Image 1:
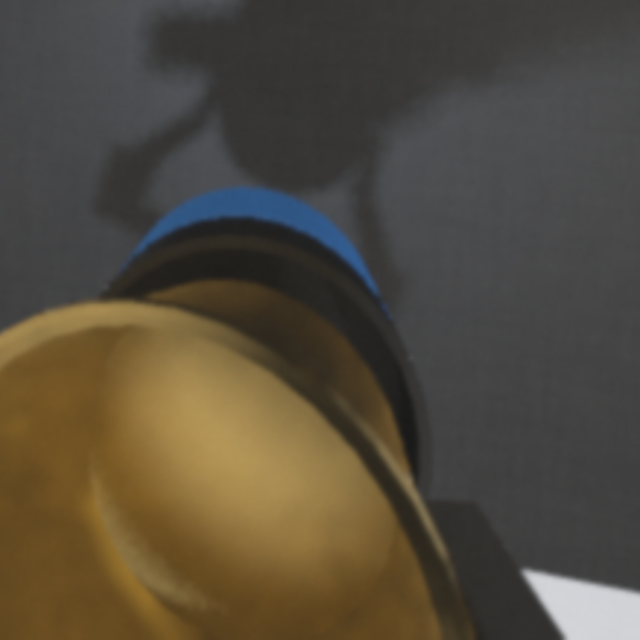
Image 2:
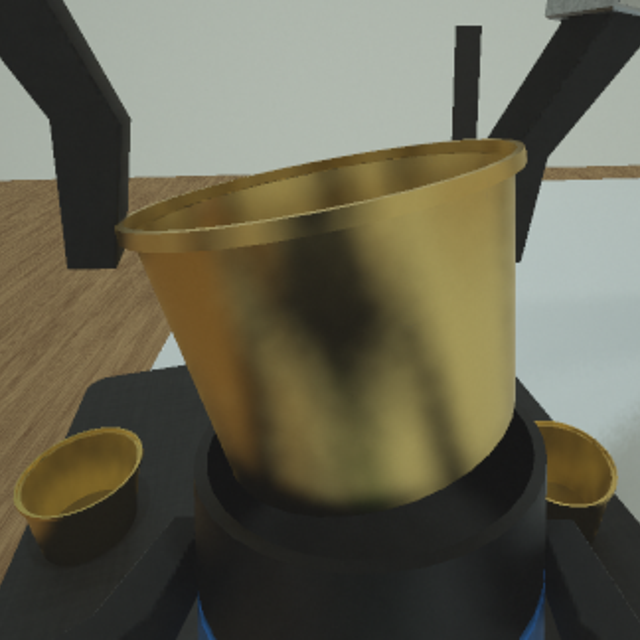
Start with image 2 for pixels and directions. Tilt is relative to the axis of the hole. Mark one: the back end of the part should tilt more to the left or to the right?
right

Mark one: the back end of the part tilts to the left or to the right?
left

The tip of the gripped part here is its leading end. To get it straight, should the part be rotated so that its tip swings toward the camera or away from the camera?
Toward the camera
